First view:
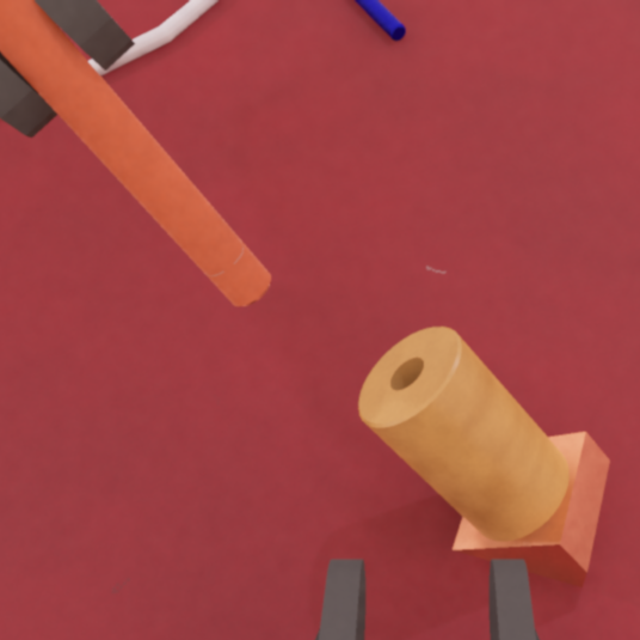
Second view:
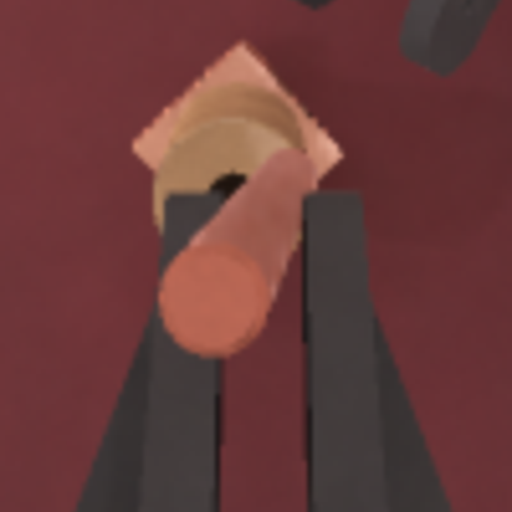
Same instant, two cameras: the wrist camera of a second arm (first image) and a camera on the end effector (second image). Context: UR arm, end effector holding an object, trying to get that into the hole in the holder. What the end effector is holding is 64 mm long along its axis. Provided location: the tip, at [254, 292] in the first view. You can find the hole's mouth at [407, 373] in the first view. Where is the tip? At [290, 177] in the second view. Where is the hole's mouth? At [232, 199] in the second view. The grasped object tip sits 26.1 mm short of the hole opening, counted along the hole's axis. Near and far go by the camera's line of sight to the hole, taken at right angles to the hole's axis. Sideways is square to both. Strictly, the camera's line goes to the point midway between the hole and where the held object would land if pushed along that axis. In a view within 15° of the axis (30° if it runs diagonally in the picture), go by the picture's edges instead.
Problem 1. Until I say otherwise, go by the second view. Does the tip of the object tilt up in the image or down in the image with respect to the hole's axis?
Down
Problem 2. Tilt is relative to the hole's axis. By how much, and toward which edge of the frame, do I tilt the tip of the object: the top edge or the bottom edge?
6° toward the top edge
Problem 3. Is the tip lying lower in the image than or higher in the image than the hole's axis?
Higher
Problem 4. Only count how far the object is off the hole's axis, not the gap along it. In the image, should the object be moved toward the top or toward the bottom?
Bottom
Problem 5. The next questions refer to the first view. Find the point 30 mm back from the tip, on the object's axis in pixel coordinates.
[57, 70]
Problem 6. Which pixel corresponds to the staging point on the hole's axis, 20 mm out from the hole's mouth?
[312, 274]
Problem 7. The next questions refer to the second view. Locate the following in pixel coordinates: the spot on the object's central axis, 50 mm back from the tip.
[240, 257]
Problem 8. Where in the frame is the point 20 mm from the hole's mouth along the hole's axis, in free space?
[228, 244]
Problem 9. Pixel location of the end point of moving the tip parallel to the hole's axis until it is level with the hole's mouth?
[285, 130]
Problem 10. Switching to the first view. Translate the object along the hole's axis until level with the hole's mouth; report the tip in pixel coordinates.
[392, 427]
